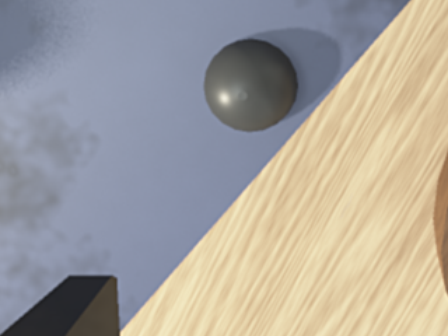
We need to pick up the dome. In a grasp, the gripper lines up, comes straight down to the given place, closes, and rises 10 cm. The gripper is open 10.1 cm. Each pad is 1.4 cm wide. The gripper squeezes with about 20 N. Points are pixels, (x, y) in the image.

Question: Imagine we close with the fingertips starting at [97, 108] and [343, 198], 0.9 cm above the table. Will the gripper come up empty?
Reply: Yes.
